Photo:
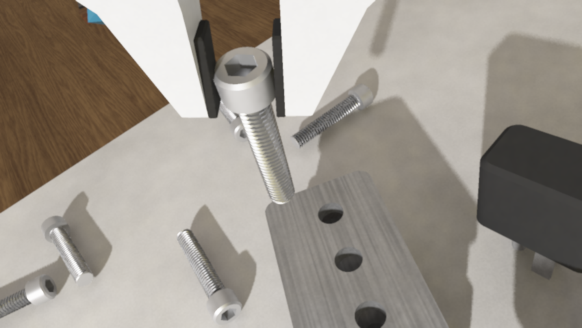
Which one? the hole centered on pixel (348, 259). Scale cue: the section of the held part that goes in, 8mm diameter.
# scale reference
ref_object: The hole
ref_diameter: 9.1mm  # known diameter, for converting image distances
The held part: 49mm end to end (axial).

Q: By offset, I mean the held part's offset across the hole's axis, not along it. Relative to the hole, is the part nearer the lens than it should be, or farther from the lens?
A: Farther
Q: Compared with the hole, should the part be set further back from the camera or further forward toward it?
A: Further forward
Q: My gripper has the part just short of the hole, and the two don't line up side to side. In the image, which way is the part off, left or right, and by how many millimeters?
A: Left, 11.6 mm
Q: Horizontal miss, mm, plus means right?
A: -11.6 mm
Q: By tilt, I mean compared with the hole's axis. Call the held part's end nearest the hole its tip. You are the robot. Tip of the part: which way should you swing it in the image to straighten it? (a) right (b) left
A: a
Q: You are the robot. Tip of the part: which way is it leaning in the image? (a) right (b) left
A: b
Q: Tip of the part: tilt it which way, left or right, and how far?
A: 4° to the right
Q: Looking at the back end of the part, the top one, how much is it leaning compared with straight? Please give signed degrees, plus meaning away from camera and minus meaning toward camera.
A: -9°
